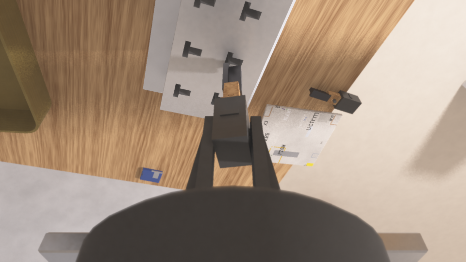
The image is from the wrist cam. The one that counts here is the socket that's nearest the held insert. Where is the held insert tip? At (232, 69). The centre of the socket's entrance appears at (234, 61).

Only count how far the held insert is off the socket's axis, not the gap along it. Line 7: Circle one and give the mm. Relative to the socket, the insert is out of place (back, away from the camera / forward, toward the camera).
Back, away from the camera, 2.6 mm
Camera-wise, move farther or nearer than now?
Nearer
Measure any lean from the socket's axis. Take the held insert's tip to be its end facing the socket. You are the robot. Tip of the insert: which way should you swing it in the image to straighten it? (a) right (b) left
b
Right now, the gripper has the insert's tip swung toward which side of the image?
Right
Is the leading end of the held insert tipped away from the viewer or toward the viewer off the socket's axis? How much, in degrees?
0°
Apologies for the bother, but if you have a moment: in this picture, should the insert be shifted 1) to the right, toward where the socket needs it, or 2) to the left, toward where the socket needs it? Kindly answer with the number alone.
1
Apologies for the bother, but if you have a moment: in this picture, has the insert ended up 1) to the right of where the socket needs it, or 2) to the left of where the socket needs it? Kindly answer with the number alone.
2
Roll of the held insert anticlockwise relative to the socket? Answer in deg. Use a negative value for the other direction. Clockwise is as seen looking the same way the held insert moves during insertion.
27
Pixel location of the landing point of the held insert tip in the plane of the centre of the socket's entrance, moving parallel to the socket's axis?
(232, 65)
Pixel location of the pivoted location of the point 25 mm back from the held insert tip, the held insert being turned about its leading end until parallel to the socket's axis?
(235, 97)
